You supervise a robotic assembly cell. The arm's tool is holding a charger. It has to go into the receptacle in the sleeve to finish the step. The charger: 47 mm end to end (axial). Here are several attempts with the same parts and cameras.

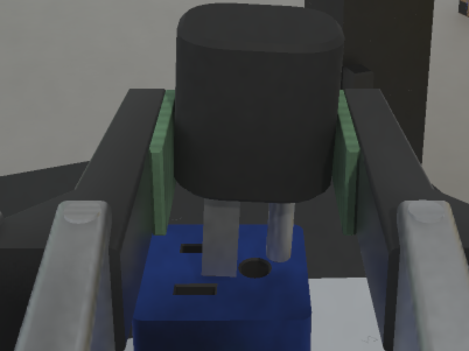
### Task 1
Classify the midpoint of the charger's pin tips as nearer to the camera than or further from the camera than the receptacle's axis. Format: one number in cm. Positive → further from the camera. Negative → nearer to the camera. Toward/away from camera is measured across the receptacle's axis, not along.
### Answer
-0.1

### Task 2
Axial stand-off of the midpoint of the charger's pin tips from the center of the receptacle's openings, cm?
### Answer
0.3 cm

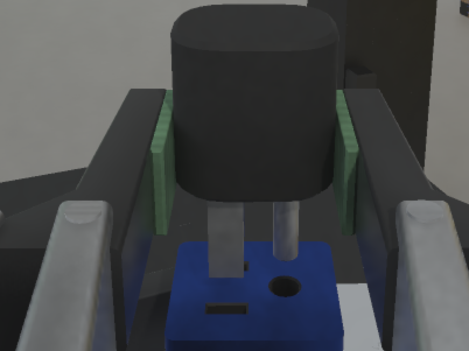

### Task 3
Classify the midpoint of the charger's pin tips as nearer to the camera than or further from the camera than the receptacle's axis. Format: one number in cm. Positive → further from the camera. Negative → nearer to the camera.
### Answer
0.0

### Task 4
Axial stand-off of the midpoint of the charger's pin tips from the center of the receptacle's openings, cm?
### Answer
0.7 cm

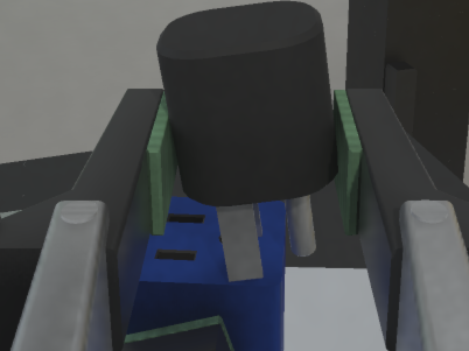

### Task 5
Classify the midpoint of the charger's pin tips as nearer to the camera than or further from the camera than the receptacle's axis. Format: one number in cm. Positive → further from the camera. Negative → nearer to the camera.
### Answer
-1.0

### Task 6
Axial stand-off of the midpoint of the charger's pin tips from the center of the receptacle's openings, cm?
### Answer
0.3 cm

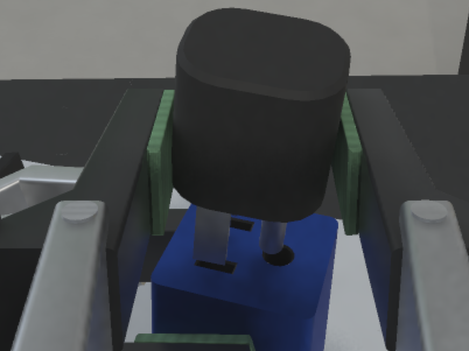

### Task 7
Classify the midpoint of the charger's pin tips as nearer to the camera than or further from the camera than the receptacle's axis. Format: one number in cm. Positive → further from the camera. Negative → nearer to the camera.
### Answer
-0.1

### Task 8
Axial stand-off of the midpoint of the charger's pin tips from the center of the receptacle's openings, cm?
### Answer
0.2 cm

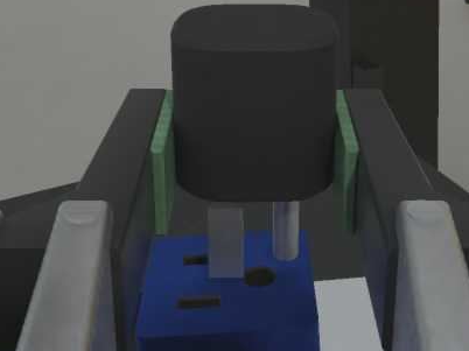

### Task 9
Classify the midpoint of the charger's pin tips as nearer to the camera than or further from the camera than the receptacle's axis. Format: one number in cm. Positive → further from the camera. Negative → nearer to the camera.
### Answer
+0.2

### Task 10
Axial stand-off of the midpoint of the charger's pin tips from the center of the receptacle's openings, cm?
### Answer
0.3 cm

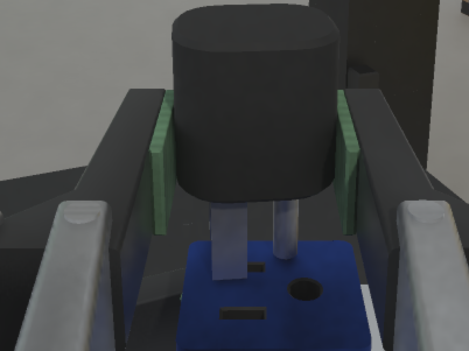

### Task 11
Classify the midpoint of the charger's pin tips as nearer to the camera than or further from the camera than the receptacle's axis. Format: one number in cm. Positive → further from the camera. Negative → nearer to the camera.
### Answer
+1.0

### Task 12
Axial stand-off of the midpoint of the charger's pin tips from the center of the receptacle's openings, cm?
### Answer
0.0 cm

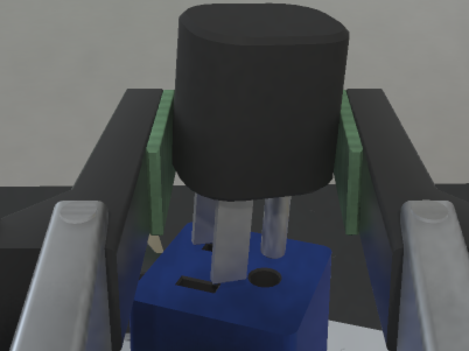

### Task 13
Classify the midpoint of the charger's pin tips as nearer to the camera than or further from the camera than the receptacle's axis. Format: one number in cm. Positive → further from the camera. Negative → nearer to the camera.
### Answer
-0.1

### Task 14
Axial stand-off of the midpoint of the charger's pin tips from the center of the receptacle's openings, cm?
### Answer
0.4 cm
